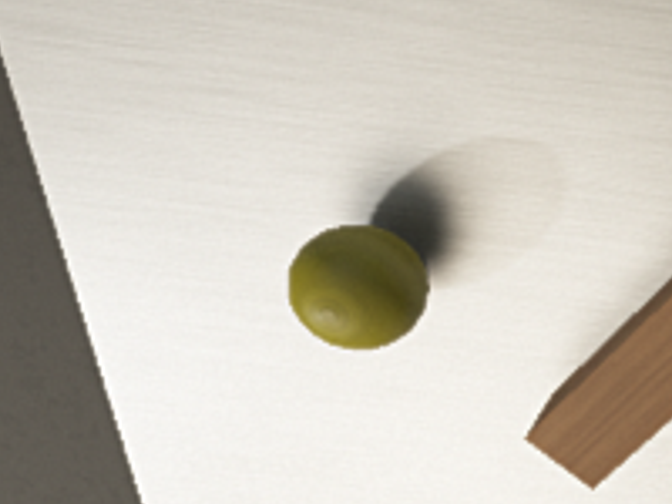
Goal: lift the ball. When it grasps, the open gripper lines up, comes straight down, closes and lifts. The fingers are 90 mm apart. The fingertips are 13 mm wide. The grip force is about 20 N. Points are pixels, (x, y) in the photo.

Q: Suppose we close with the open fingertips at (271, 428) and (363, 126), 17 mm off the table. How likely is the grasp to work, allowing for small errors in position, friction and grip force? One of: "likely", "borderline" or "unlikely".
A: likely
